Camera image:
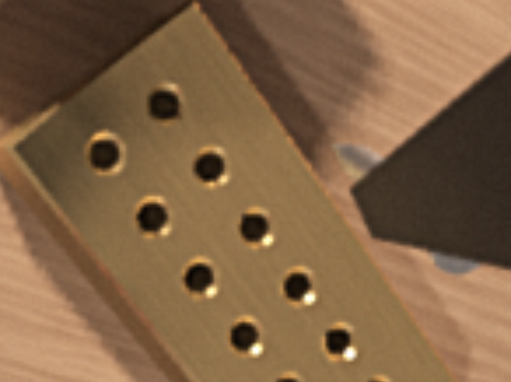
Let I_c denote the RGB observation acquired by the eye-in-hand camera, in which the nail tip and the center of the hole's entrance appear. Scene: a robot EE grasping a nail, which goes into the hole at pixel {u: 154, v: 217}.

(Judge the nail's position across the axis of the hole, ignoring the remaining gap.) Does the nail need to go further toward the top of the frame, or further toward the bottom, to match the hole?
Further toward the bottom
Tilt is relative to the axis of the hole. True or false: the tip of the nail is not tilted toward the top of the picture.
False
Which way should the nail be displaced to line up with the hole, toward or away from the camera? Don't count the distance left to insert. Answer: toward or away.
toward
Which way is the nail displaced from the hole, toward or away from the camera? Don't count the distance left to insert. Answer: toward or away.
away
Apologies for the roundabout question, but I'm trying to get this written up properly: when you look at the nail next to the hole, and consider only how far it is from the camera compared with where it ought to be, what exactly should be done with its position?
Move it closer to the camera
